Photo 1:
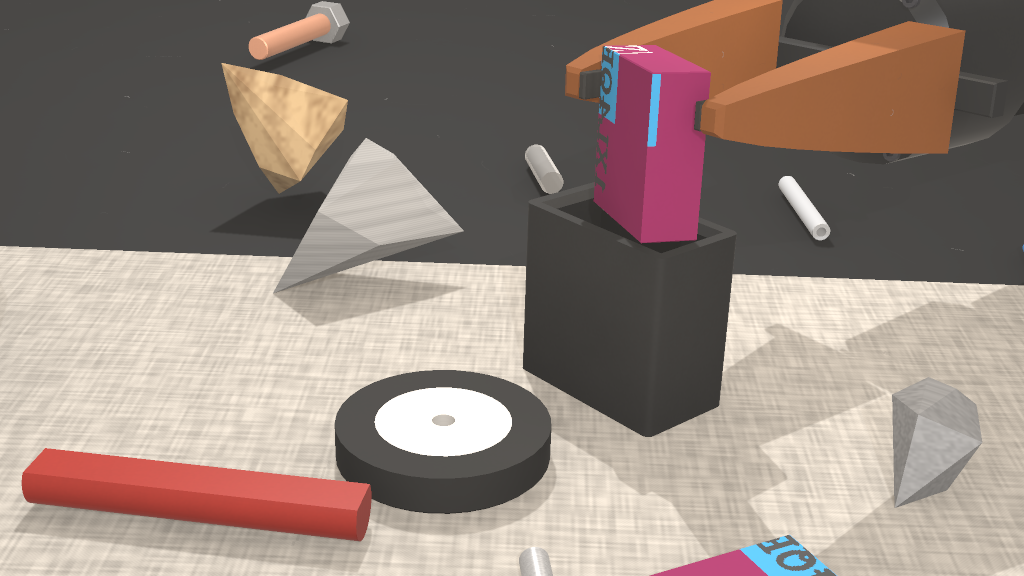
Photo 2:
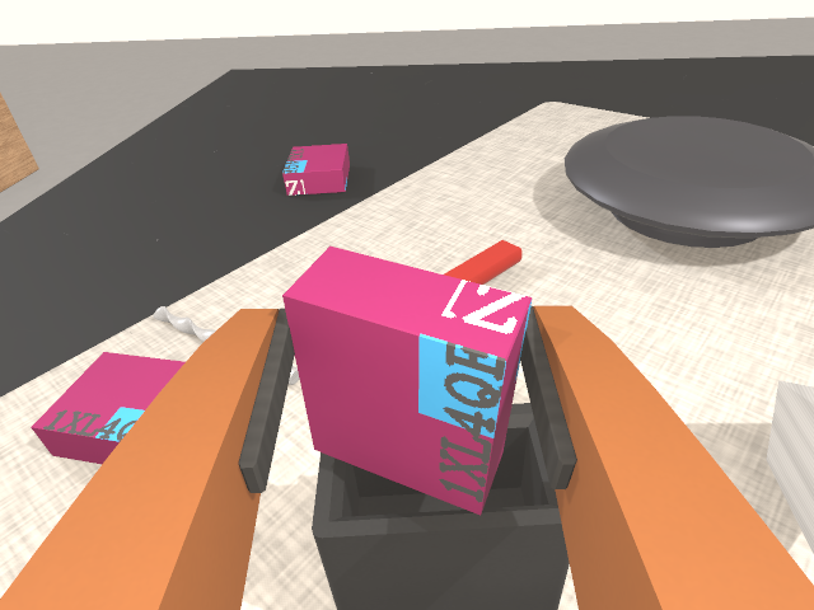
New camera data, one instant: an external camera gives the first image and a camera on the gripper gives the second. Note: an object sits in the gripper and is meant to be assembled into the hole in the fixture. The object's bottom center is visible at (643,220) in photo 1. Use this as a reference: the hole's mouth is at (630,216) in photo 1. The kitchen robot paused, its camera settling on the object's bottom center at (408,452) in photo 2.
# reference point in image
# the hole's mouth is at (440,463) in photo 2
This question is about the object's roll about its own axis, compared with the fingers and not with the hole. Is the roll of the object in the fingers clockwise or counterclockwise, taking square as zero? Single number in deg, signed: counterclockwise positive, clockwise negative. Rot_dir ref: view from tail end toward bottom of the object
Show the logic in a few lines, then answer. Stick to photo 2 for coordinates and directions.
Across its bottom, its midline runs from (332,423) to (492,483)
Square in the fingers, that would run from (321,452) to (495,451)
So it's rolled about 24° clockwise
Final answer: -24
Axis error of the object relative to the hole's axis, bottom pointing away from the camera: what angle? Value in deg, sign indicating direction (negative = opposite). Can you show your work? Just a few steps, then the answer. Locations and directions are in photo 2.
Bottom at (408,452)
30 mm back along its center line: (407,344)
If it were straight, that would be at (397,338)
The difference has a component of 6.6 px towards the camera
At about 4.08 px/mm, that's 6.6 / 4.08 = 1.6 mm
Its tail end leans asin(1.6 / 30) = 3° that way, so its bottom points away from the camera
Final answer: 3
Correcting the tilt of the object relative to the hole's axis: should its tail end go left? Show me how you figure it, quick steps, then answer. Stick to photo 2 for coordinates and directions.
Bottom at (408,452)
30 mm back along its center line: (407,344)
If it were straight, that would be at (397,338)
The difference has a component of 9.4 px right
At about 6.14 px/mm, that's 9.4 / 6.14 = 1.5 mm
Its tail end leans asin(1.5 / 30) = 3° that way, so its bottom points left
Final answer: yes
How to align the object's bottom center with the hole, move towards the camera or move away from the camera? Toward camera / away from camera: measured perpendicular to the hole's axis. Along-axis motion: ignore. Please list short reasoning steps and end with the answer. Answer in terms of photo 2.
Photo 2: bottom at (408,452), hole at (440,463)
Photo 1: bottom at (643,220), hole at (630,216)
Let g be the gap along the axis, d the offset away from photo 2's camera, and s the offset to the right in photo 2
s ≈ -6.3 mm
In photo 2 it looks 2.2 mm out along the axis: 0.58 g + 0.81 d + 0.04 s = 2.2
In photo 1 it looks -0.7 mm out along the axis: 0.93 g - 0.26 d + 0.25 s = -0.7
Solving: g = 1.5 mm, d = 2.0 mm
Final answer: towards
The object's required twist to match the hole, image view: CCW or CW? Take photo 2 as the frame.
CCW
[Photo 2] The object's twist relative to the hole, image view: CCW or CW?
CW
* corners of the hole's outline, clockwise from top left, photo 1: (552,202), (602,188), (711,231), (660,248)
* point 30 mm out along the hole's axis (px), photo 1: (637,101)
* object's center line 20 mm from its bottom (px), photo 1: (648,141)
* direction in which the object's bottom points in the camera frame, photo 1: [-0.04, 0.94, 0.34]
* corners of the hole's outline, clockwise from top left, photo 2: (346,432), (529,421), (549,498), (340,511)
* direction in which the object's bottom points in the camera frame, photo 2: [0.01, 0.76, 0.65]
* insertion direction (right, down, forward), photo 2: [0.06, 0.79, 0.61]
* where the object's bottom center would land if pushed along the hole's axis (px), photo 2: (408,456)
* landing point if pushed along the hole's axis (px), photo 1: (642,226)
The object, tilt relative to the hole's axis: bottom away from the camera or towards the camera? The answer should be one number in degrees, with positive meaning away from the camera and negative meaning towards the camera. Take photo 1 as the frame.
-4
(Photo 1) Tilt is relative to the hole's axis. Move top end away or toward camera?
toward
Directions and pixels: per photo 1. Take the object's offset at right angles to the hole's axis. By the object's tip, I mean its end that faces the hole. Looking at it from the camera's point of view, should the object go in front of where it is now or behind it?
behind
